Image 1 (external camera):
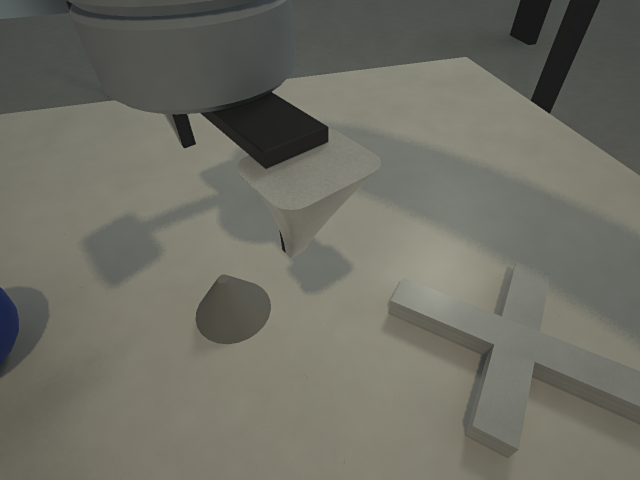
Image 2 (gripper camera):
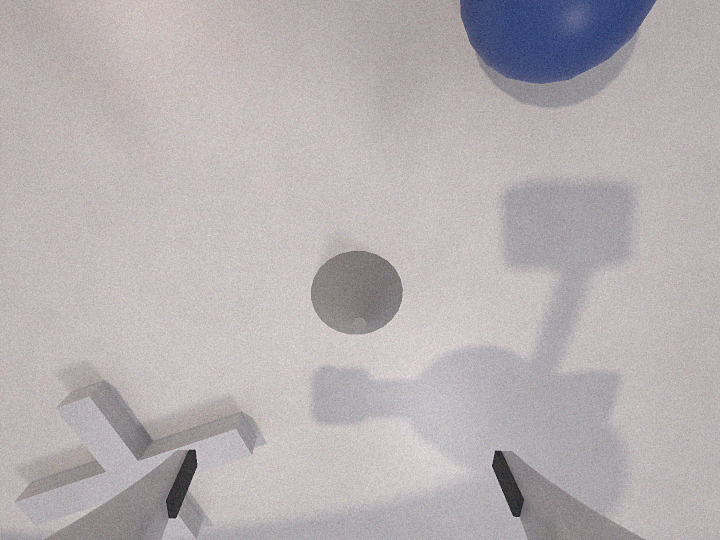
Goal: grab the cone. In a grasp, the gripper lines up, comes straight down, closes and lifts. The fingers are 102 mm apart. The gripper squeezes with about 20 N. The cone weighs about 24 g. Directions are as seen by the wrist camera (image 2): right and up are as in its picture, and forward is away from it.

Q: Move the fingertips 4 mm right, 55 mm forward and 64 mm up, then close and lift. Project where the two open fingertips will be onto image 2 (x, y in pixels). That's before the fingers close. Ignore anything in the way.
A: (250, 268) and (463, 274)

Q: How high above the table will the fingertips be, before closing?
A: 24 mm

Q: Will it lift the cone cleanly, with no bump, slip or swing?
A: No.
